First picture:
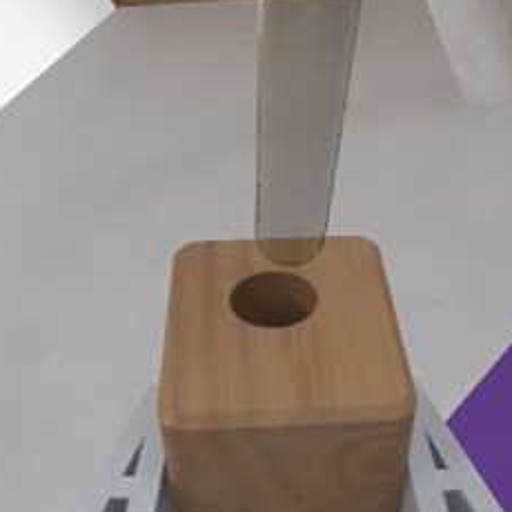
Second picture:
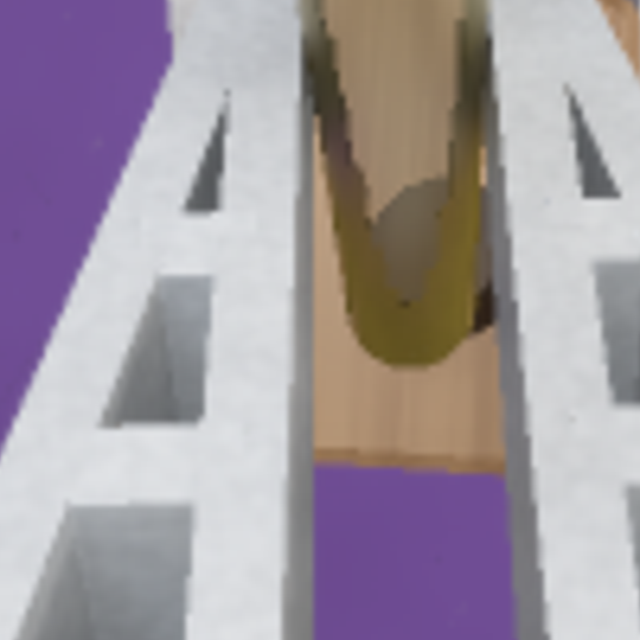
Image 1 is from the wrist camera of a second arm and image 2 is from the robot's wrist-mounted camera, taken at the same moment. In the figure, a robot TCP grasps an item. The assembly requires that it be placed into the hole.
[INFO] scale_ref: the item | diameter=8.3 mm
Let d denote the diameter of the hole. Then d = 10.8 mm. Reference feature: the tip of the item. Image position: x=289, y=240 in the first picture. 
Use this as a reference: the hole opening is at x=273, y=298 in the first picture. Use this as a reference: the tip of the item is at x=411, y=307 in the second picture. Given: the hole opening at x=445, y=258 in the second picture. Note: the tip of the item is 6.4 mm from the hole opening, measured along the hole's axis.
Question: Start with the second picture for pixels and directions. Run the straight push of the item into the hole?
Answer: Not yet. Swing the item's back end 18° toward the bottom of the picture, pivoting on its tip. Move the item 2.3 mm to the right and 2.7 mm toward the top of the picture. Then guide it straight in.
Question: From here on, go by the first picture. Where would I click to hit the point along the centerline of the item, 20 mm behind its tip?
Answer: x=300, y=112
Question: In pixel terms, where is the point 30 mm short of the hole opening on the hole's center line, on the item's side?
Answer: x=267, y=51
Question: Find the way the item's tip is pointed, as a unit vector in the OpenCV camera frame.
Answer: [-0.05, 0.52, 0.85]
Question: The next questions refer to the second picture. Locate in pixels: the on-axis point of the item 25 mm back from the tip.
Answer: x=404, y=187
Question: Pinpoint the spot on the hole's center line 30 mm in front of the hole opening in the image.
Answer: x=456, y=285
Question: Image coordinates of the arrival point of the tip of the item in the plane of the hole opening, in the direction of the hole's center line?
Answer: x=410, y=300
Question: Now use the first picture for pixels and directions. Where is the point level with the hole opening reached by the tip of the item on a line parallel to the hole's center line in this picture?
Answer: x=290, y=283
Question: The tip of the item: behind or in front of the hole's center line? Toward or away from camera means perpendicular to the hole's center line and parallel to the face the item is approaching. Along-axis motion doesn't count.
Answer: Behind
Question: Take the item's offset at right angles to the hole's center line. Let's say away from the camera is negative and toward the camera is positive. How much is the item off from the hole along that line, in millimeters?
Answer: -2.9 mm
